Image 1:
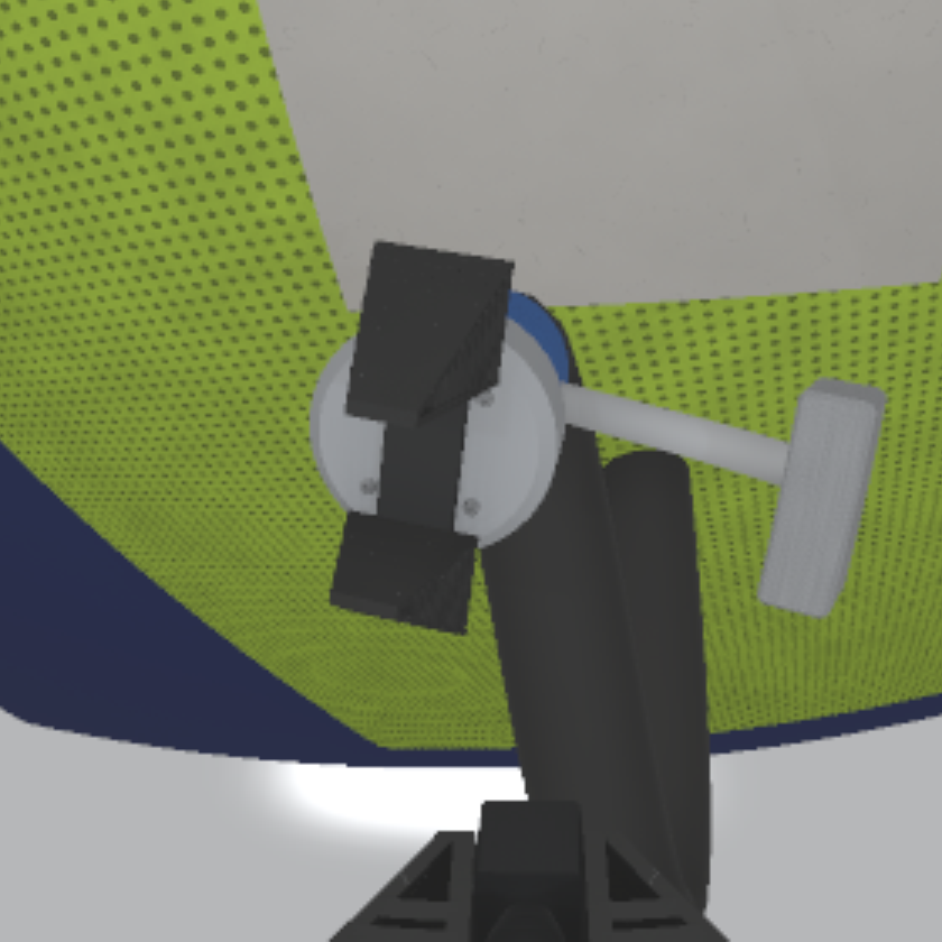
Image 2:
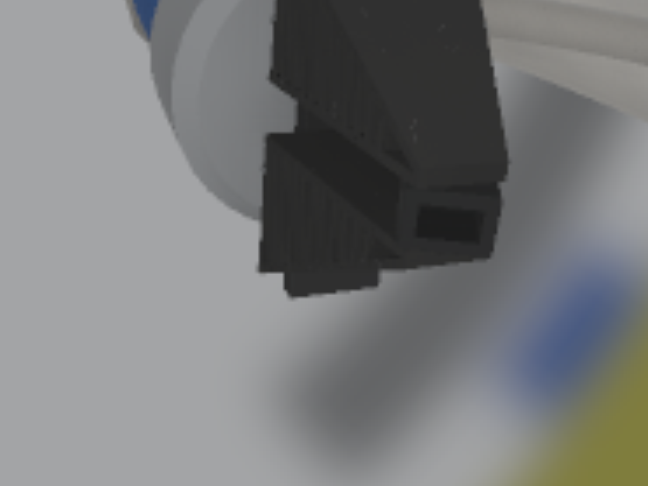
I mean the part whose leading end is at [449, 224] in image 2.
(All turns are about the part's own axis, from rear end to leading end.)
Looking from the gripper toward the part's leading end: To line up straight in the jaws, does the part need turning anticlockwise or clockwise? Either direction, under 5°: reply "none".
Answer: none
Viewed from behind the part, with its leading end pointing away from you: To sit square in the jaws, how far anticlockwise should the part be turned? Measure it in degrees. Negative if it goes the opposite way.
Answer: 0
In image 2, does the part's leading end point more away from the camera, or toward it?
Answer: toward
